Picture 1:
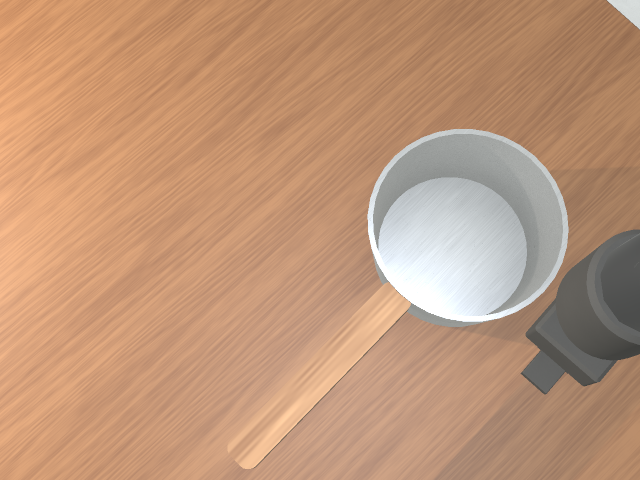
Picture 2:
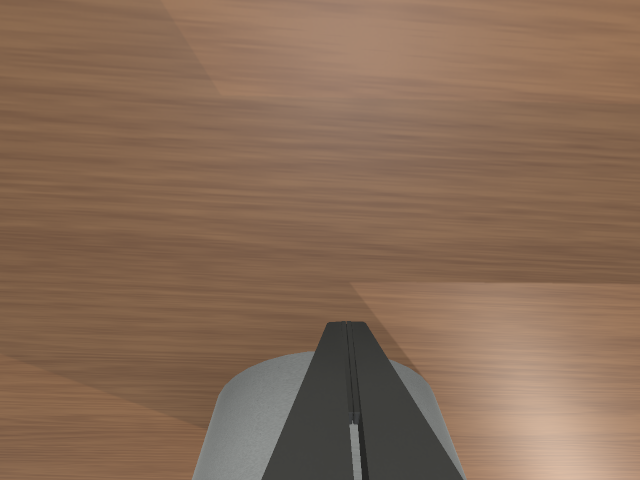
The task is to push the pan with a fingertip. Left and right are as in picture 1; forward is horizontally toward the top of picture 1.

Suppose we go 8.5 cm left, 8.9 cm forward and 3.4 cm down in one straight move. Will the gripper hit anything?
Yes.
